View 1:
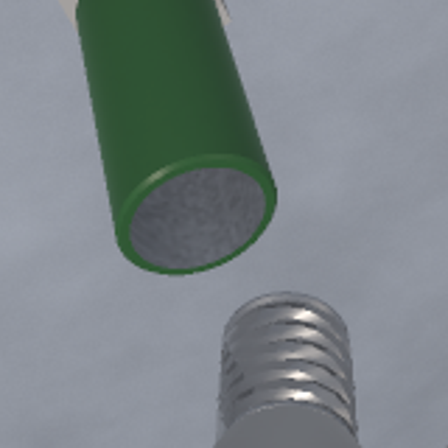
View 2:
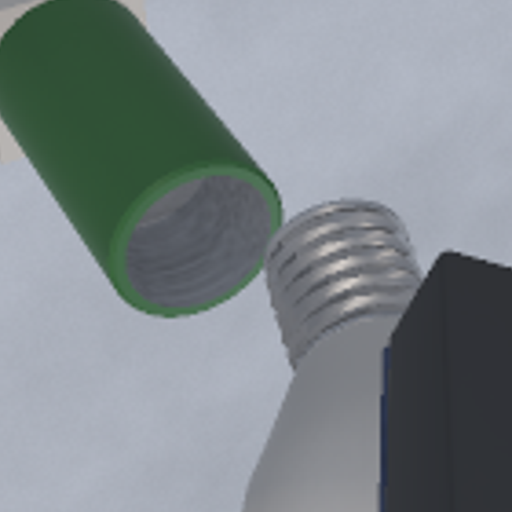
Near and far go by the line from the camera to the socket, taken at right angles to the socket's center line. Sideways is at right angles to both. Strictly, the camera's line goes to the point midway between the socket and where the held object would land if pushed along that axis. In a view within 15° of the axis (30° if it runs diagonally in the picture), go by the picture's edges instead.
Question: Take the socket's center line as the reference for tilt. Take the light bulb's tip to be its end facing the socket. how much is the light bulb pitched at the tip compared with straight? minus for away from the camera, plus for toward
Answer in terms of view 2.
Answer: +4.9°

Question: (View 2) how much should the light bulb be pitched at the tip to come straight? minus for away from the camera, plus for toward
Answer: -4.9°

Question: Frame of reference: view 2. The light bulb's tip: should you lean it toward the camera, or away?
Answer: away

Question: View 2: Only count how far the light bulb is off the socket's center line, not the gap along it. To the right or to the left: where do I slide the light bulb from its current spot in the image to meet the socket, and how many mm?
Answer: To the left, 8.4 mm

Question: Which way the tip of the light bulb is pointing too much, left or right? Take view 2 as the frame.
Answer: It points too much to the right.
